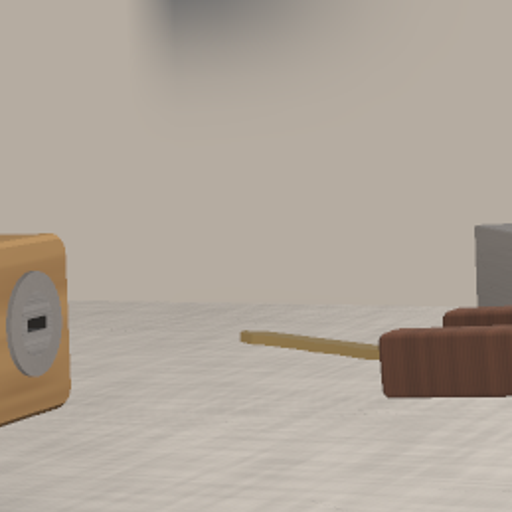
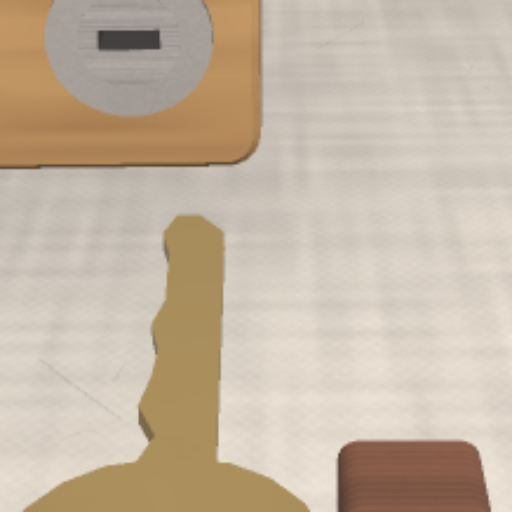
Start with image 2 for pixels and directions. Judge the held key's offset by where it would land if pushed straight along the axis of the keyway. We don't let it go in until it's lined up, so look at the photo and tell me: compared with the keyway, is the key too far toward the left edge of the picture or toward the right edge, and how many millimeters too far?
Toward the right edge, 10 mm

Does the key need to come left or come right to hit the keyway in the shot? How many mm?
Left, 10 mm

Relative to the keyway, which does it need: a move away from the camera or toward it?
toward

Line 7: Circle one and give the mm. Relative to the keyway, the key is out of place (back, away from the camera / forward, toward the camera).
Back, away from the camera, 1 mm

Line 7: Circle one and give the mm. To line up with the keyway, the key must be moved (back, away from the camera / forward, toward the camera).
Forward, toward the camera, 1 mm

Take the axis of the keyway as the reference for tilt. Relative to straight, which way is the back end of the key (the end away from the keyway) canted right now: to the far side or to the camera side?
Far side

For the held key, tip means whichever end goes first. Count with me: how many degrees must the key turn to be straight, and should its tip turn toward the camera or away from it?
5 degrees, away from the camera.

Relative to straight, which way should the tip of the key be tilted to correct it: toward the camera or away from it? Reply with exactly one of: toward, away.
away
